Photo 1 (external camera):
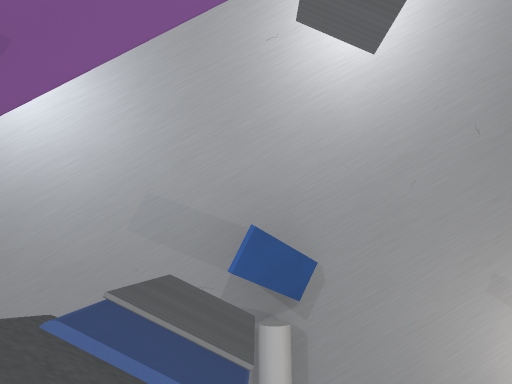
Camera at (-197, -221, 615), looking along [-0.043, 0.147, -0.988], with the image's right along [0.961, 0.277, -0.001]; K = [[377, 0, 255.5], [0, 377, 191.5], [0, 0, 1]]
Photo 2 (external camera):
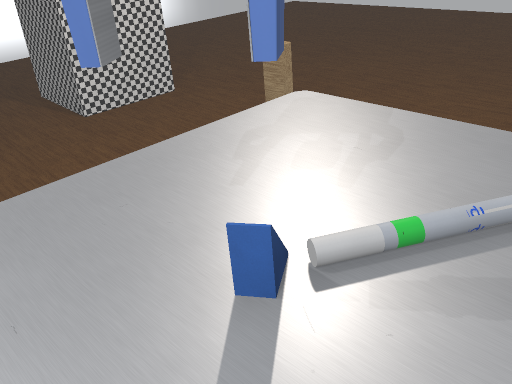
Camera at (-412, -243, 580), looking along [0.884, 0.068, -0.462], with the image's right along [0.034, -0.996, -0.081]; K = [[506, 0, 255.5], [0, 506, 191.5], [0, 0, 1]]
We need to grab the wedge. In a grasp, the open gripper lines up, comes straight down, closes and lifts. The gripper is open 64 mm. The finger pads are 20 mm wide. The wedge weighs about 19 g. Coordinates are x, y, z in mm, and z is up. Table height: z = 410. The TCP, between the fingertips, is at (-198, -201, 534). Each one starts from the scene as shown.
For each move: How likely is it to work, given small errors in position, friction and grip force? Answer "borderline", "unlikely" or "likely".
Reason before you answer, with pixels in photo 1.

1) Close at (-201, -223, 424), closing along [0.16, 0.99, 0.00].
Open fingertips: (220, 312) and (275, 195)
Their height above the table: 14 mm
Way in: clear.
The fingers overlap it by 30 mm from their tips.
Width at the pads: 21 mm
Once gripped, the pads press on it head-on.
Weight: about 19 g
Center of mass: (266, 260), 10 mm horizontally from the middle of where it's gripped
The pads can hold that.
Answer: likely

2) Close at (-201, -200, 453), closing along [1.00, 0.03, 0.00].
Open fingertips: (189, 181) and (332, 218)
Their height above the table: 43 mm
Way in: clear.
Between the pads: nothing. They close 1 mm to the side of it.
Answer: unlikely

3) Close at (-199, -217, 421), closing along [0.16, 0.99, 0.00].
Open fingertips: (226, 300) and (280, 185)
Their height above the table: 11 mm
Way in: clear.
The fingers overlap it by 32 mm from their tips.
Width at the pads: 22 mm
Once gripped, the pads press on it head-on.
Weight: about 19 g
Center of mass: (266, 260), 10 mm horizontally from the middle of where it's gripped
The pads can hold that.
Answer: likely
